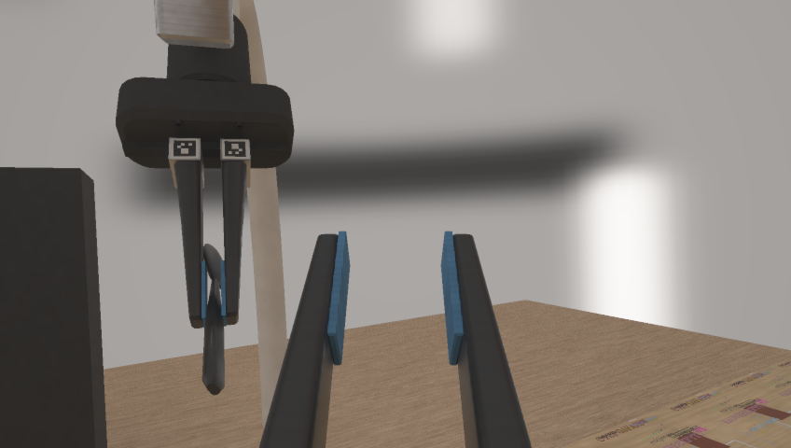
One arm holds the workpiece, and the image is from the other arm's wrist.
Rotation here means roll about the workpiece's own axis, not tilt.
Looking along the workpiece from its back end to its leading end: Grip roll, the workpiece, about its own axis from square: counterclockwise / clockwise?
clockwise
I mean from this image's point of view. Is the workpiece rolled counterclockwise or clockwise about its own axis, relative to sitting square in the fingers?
counterclockwise
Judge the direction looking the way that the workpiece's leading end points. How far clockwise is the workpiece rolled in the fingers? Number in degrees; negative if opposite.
27
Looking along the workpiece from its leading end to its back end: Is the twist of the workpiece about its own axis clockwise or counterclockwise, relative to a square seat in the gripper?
counterclockwise
